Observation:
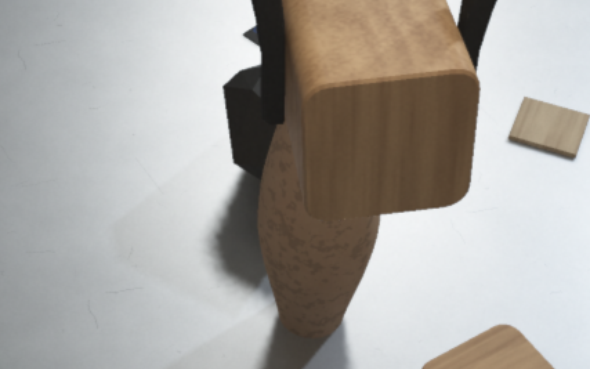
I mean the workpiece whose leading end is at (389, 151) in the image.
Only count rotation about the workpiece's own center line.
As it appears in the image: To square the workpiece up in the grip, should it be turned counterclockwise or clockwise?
Clockwise

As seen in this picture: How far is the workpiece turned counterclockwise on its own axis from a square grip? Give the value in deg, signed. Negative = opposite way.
3
